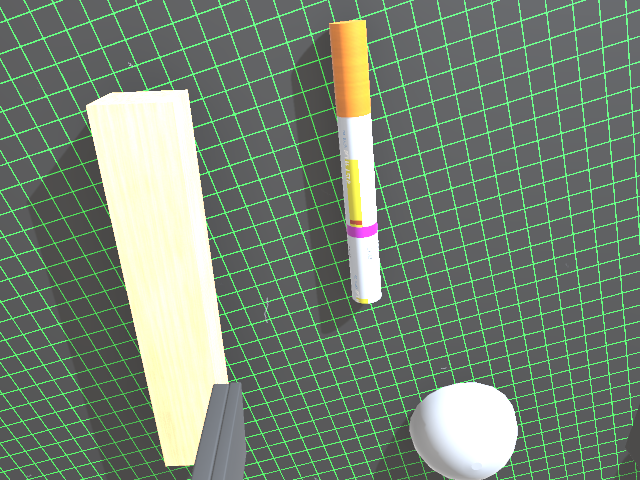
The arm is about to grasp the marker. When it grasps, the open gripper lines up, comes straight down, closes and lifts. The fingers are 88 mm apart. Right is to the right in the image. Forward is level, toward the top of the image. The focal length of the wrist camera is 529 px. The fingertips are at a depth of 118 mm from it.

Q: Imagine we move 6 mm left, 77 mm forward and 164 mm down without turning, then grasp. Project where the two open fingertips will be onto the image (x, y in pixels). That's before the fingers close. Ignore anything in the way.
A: [260, 14] and [458, 15]

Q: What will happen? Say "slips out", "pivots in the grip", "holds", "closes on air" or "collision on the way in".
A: holds
